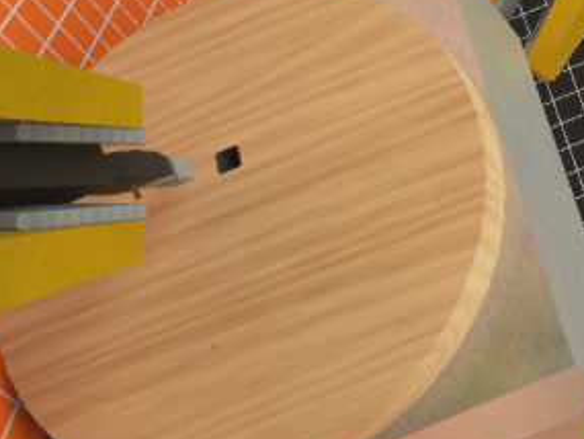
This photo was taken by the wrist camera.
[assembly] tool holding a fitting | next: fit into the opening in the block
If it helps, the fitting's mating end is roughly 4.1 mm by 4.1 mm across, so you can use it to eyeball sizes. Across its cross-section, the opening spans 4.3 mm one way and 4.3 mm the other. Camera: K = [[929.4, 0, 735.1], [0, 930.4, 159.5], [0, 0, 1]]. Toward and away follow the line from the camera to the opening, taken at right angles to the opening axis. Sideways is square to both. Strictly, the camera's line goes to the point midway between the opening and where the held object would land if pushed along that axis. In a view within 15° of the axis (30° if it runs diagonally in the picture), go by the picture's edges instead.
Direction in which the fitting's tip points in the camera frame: [0.00, 0.00, 1.00]

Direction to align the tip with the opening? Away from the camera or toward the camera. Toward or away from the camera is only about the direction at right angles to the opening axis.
Toward

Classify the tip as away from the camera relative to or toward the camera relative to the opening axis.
Away
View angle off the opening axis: 40.0°
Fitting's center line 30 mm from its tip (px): (50, 174)

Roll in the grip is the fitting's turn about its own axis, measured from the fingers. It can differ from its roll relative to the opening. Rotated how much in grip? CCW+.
+22.6°

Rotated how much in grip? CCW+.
+22.6°

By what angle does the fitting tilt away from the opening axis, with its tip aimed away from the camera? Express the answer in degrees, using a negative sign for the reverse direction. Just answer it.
14.3

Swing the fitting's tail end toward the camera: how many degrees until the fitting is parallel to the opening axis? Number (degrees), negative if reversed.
-14.3

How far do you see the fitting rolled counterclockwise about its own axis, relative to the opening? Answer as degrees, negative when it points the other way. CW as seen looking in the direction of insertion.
0.1
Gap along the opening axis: 3 mm
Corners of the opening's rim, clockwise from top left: (214, 153), (237, 144), (242, 165), (218, 175)
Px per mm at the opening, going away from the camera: 4.9
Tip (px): (180, 171)
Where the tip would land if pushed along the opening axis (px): (191, 176)
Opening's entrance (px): (228, 159)

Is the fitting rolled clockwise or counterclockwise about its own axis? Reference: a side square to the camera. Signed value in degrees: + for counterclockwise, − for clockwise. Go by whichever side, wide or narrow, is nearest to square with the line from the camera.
21.4

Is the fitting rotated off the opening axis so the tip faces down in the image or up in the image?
Up

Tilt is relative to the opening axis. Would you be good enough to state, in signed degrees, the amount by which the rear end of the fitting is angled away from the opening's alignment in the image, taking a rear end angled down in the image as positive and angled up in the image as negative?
+13.9°
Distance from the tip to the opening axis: 7 mm
